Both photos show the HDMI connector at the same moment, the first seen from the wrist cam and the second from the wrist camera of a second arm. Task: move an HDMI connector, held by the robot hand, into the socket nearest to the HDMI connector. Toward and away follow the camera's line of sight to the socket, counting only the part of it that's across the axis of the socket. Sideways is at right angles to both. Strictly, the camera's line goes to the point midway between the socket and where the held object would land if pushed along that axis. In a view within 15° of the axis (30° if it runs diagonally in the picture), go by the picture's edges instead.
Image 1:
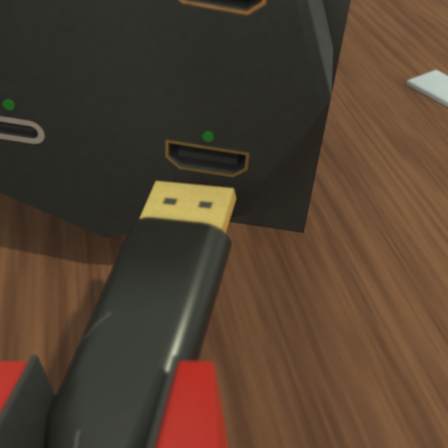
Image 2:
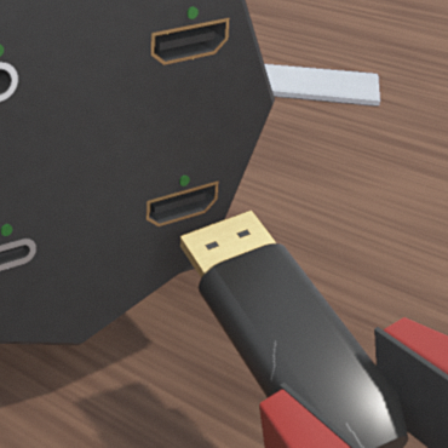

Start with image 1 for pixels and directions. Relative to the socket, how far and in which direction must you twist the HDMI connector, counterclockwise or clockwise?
Twist it 10° clockwise.
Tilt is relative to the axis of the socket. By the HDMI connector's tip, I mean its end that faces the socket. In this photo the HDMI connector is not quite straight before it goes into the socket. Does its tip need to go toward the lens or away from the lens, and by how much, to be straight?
Away from the lens, 15°
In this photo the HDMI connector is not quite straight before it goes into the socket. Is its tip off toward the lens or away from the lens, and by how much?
Toward the lens, 15°
